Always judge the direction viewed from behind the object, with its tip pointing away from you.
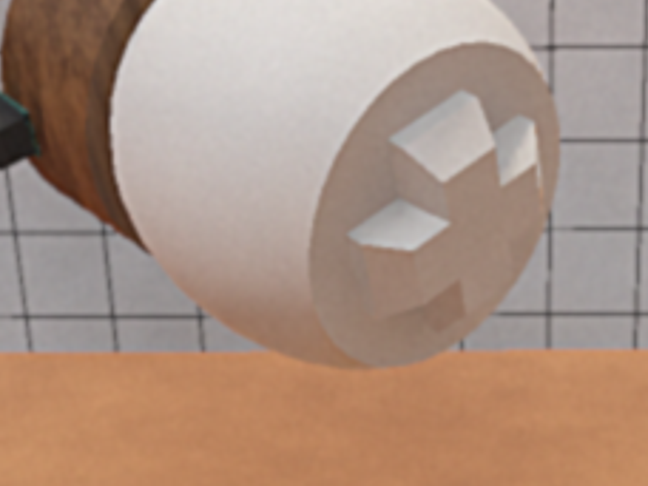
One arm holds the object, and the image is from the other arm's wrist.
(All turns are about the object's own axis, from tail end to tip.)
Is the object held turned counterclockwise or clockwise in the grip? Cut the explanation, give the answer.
Clockwise
